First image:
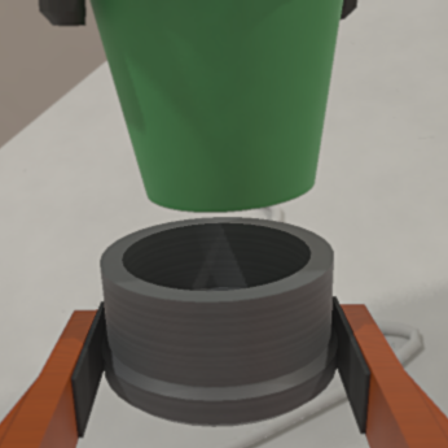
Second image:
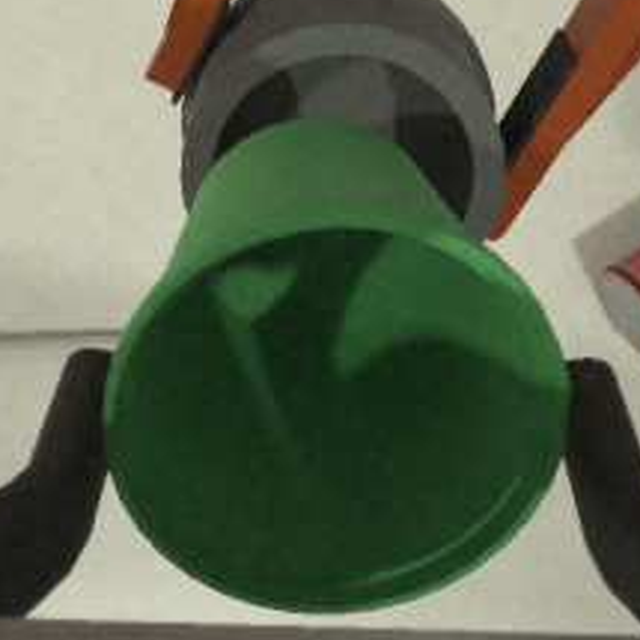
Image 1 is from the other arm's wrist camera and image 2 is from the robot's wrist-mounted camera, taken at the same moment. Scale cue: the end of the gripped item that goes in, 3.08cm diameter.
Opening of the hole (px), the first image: (216, 252)
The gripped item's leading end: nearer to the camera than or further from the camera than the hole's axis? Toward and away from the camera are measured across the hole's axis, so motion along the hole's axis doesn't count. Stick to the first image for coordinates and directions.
Further
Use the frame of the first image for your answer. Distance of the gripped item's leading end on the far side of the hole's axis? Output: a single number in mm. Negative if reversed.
3.3
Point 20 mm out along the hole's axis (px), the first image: (212, 144)
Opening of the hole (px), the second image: (342, 177)
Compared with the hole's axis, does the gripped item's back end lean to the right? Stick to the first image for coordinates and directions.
No
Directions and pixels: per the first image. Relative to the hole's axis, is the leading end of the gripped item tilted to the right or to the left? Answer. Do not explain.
Right
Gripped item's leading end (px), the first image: (229, 185)
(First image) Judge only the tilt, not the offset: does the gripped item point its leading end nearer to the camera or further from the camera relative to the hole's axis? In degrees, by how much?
Further, 1.2°
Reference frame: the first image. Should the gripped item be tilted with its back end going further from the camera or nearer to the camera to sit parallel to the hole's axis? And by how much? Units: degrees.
Further, 1.2°
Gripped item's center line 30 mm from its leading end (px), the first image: (217, 6)
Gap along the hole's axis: 11.8 mm
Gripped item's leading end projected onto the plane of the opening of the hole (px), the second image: (312, 188)
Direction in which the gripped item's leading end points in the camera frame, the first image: [0.09, 0.89, 0.45]
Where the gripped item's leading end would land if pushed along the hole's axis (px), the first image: (231, 246)
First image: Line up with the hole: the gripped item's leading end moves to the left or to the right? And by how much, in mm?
Left, 2.9 mm
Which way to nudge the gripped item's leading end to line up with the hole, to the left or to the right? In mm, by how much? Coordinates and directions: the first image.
Left, 2.9 mm
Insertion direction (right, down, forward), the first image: [0.04, 0.90, 0.43]
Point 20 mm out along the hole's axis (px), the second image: (349, 255)
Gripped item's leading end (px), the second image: (313, 232)
